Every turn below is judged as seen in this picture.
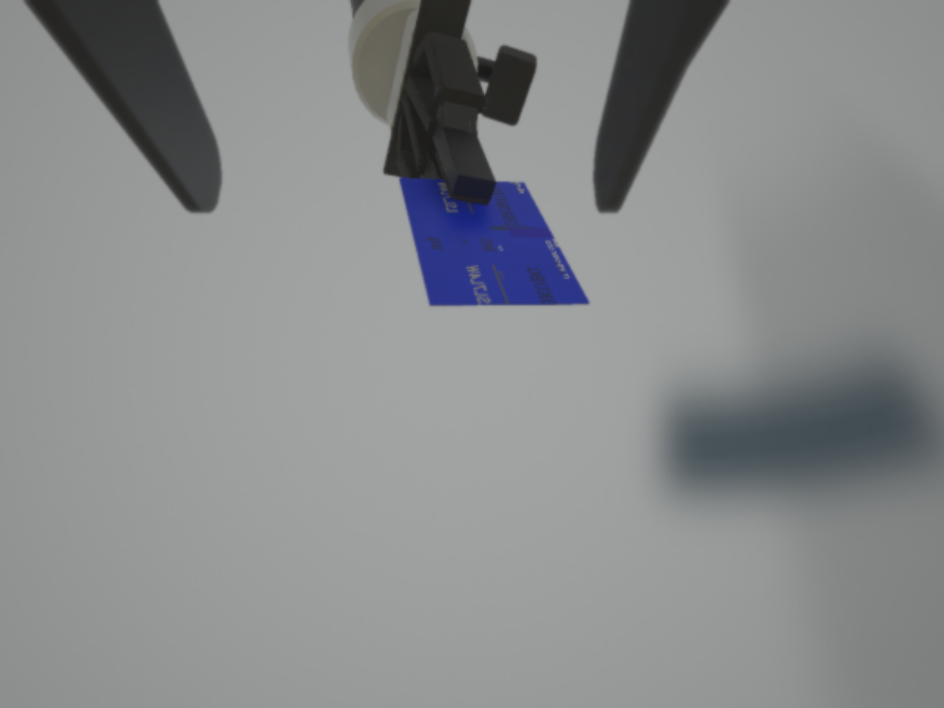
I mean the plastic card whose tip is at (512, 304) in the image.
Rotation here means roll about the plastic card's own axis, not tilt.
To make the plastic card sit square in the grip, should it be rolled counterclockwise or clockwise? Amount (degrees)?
8.7° clockwise
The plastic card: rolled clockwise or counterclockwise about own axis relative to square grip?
counterclockwise
